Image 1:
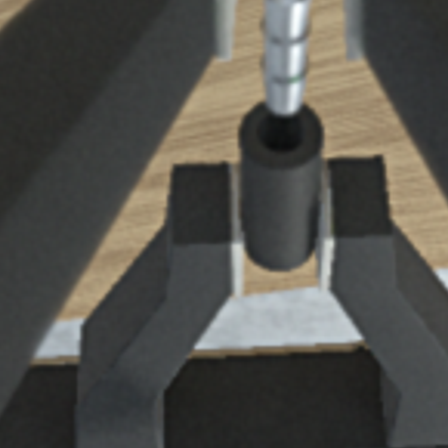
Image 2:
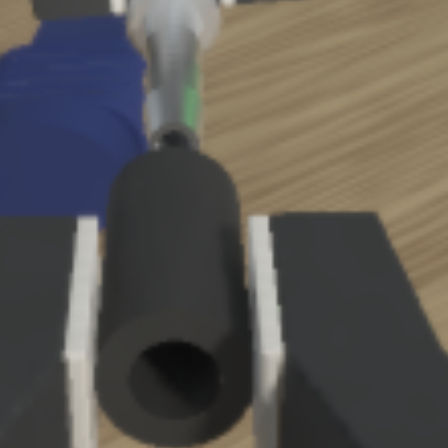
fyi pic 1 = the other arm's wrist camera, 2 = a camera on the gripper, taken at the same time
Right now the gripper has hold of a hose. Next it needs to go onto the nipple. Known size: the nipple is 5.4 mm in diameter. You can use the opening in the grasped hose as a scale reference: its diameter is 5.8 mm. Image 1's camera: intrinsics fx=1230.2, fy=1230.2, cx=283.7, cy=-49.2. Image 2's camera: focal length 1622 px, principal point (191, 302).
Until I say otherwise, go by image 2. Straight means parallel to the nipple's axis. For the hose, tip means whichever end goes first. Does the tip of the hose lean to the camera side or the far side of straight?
It leans to the far side, by 2°.
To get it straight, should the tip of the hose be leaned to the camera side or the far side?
Lean it 2° to the camera side.
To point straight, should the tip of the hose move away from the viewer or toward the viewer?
toward
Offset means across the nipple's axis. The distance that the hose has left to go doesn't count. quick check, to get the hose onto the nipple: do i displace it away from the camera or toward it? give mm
toward the camera, 1.0 mm
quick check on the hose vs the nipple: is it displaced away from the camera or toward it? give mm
away from the camera, 1.0 mm
